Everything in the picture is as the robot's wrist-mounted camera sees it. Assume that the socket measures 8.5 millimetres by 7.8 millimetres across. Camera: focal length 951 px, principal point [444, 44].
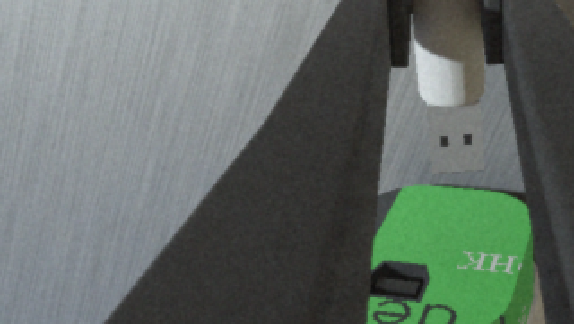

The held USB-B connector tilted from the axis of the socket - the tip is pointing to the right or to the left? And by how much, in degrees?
right, 1°
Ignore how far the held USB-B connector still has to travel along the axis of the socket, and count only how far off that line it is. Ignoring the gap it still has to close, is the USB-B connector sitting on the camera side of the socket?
No
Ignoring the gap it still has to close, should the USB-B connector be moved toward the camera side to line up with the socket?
Yes
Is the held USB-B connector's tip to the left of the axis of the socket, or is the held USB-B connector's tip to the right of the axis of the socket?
right
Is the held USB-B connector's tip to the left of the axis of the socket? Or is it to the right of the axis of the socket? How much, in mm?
right, 10.5 mm
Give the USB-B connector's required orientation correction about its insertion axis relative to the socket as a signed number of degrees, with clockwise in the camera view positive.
14°
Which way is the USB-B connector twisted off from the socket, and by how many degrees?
Counterclockwise, 14°
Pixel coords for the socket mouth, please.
[396, 280]
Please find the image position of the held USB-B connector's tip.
[458, 161]
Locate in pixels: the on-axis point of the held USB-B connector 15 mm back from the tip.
[451, 75]
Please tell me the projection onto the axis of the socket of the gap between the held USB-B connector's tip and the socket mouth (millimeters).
11.5 mm
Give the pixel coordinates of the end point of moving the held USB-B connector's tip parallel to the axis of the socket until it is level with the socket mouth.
[461, 224]
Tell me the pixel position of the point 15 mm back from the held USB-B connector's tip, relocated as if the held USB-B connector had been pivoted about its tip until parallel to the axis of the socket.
[453, 75]
